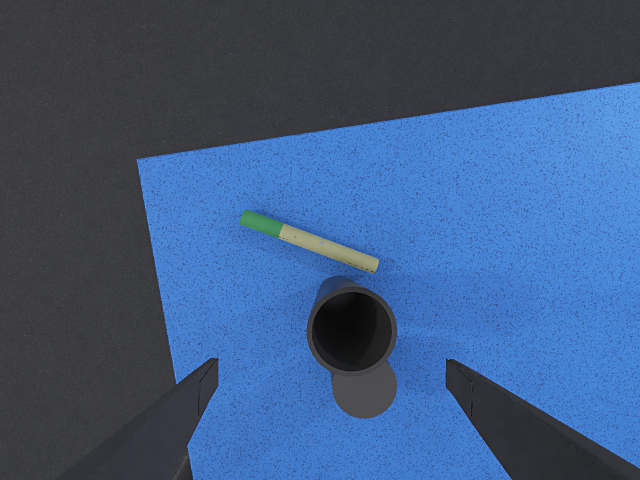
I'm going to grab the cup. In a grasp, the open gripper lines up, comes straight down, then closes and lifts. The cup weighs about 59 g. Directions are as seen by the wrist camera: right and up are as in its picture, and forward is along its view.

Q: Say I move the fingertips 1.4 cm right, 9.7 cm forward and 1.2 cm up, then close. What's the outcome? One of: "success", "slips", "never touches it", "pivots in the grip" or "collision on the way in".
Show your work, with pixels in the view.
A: Open fingertips: (279, 301) and (413, 302)
Their height above the table: 8.9 cm
Way in: clear.
The fingers overlap it by 2.6 cm from their tips.
Width at the pads: 5.6 cm
Once gripped, the pads press on it about 10° from head-on.
Weight: about 59 g
Center of mass: (343, 310), 1.4 cm horizontally from the middle of where it's gripped
The pads can hold that.
Answer: success

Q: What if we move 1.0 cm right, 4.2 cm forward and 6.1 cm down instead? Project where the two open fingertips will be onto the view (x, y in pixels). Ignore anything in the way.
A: (259, 448) and (433, 447)

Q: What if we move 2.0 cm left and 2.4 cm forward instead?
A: (193, 352) and (388, 353)

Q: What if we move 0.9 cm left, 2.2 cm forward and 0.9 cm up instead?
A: (214, 335) and (411, 336)

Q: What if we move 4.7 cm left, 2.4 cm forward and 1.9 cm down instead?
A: (141, 388) and (337, 389)
